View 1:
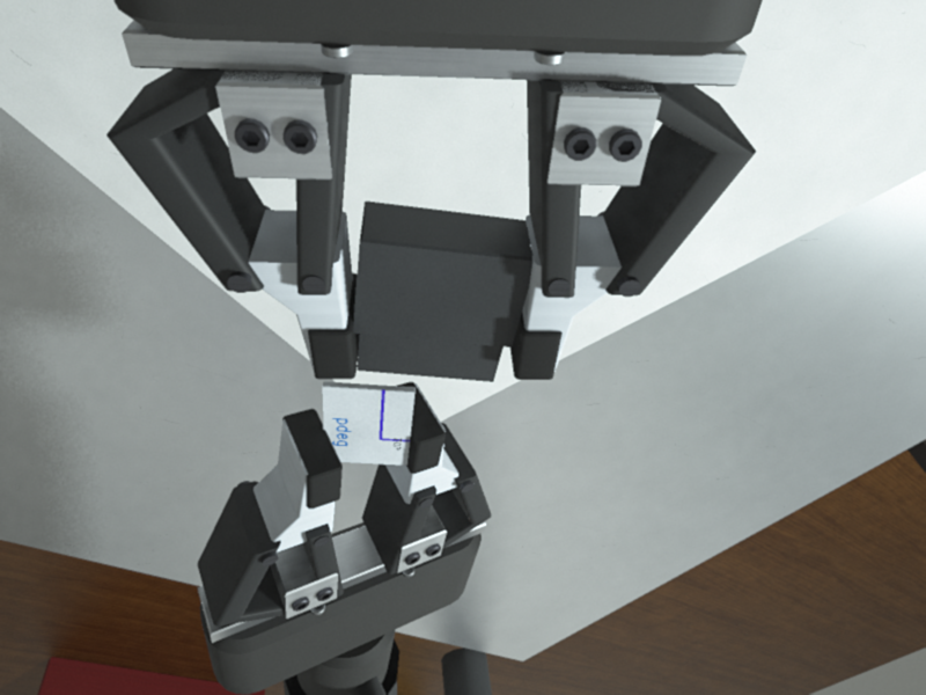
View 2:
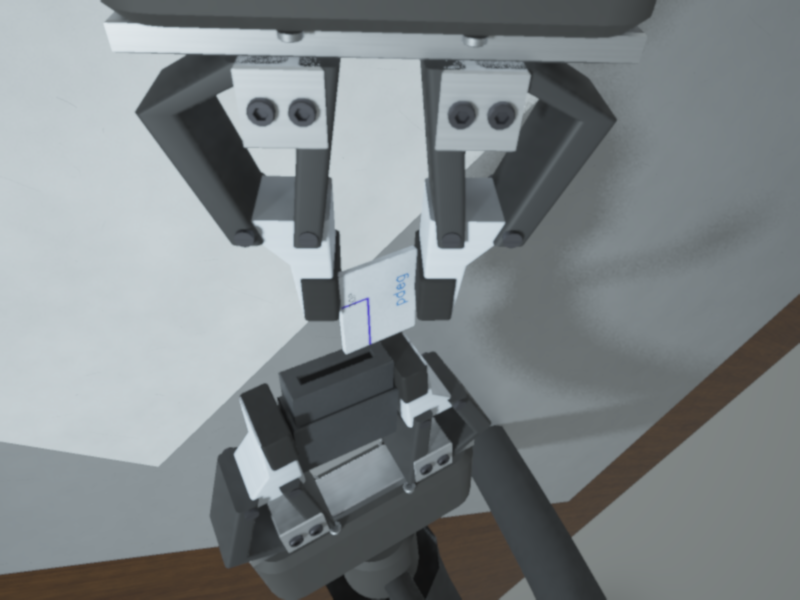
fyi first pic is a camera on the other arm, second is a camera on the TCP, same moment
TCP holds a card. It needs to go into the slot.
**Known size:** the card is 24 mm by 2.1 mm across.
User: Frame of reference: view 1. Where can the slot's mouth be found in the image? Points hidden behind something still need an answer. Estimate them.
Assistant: [426, 360]

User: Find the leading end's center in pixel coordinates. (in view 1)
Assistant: [369, 386]

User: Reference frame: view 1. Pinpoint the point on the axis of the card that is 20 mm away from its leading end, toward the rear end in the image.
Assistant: [367, 435]

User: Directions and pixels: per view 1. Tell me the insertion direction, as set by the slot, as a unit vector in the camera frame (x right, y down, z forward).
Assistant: [0.16, -0.72, -0.67]

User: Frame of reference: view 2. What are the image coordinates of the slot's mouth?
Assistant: [336, 366]

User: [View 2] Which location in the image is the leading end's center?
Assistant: [379, 337]

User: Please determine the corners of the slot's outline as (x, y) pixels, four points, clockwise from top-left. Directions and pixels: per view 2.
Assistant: [298, 377], [369, 350], [373, 355], [301, 383]

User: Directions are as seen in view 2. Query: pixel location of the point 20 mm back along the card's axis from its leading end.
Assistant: [377, 292]

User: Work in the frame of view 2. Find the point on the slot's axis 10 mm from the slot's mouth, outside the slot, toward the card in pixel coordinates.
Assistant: [335, 345]

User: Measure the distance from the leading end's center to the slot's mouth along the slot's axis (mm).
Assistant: 9.2

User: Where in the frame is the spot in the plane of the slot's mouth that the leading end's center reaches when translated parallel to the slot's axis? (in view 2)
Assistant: [379, 356]

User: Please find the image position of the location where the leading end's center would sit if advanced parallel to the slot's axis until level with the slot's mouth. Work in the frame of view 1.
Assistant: [371, 362]

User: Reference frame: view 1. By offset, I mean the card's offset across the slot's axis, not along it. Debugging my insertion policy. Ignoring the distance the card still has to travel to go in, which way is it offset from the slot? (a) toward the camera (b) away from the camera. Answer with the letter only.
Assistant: a

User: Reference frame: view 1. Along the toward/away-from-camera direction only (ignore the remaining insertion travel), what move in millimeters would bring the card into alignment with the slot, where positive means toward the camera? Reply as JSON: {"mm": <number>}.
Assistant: {"mm": -3.4}

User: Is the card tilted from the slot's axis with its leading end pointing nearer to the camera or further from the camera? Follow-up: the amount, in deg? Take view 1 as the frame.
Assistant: 0.1° further

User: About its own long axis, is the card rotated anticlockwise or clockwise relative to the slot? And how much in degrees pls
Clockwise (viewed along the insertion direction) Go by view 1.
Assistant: 0.8° anticlockwise

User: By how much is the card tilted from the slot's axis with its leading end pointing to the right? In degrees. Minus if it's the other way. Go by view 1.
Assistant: -2.3

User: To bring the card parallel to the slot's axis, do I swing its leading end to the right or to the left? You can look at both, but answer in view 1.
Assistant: right

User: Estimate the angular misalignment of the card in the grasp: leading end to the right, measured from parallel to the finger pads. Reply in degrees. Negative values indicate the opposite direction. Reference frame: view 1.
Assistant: -2.0

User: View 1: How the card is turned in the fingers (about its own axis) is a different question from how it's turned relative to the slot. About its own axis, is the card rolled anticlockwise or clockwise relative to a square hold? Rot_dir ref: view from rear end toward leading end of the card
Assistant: anticlockwise

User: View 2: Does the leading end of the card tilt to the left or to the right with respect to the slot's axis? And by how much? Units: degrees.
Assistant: 2.0° right

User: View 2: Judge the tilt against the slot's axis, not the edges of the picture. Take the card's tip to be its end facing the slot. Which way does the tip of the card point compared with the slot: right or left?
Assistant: Right
